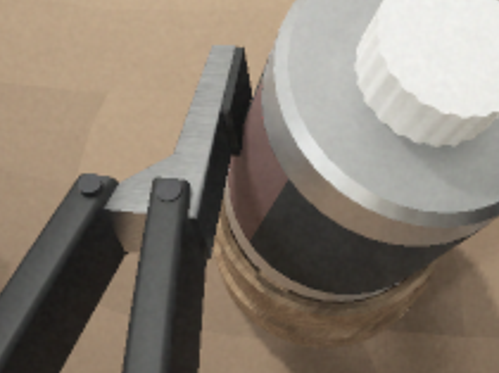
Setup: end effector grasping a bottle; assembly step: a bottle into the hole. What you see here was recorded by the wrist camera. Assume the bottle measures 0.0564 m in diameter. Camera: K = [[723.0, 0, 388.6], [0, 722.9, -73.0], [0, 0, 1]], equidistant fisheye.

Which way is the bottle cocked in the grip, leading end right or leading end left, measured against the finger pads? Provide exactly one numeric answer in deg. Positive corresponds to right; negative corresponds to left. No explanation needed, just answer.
-19
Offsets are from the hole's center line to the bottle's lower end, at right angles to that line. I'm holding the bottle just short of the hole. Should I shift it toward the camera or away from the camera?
I should shift it away from the camera.
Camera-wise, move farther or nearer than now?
Farther
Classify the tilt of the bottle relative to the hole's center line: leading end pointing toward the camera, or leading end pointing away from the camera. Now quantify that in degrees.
Toward, 2°
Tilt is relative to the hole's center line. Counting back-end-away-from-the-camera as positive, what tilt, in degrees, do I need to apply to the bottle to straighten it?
-2 degrees
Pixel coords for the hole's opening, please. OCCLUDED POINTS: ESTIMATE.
[334, 196]
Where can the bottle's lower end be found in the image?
[330, 197]
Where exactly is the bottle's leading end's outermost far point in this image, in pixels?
[350, 113]
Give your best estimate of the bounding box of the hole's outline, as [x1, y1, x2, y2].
[224, 100, 442, 301]
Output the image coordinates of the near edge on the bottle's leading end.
[308, 290]
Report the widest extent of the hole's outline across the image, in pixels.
218 px
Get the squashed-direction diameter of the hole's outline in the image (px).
199 px
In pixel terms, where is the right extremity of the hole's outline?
[441, 220]
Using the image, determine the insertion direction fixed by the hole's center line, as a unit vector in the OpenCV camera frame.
[-0.15, 0.65, 0.74]
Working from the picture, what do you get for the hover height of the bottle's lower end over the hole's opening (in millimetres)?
7.1 mm
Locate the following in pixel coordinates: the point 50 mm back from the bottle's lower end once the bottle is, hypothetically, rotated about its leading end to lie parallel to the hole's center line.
[350, 115]
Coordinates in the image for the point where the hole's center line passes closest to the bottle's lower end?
[336, 187]
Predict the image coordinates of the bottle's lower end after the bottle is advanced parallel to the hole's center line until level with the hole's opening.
[328, 206]
